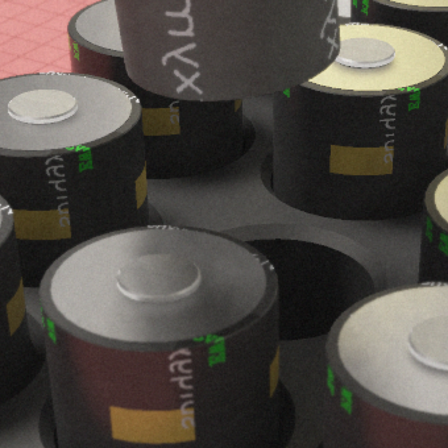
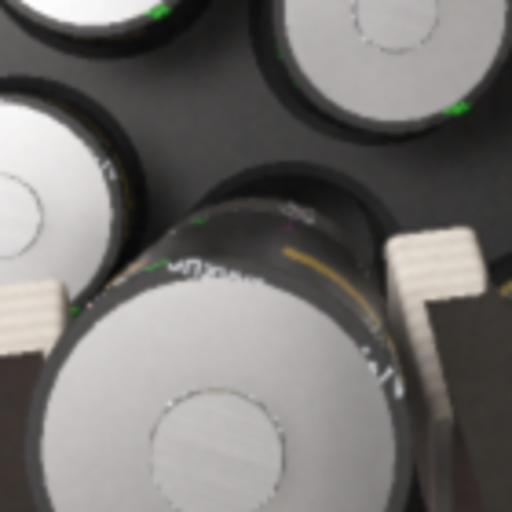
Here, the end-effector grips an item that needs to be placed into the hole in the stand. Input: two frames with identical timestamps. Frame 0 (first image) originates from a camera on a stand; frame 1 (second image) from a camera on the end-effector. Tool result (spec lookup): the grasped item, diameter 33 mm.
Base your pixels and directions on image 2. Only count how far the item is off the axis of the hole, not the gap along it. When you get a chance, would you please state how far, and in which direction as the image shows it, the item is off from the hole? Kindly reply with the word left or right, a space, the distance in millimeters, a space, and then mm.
left 6.3 mm
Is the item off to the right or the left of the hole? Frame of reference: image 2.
It's off to the left.
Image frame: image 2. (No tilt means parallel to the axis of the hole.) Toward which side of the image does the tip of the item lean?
Right
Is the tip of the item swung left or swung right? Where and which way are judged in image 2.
It's swung right.
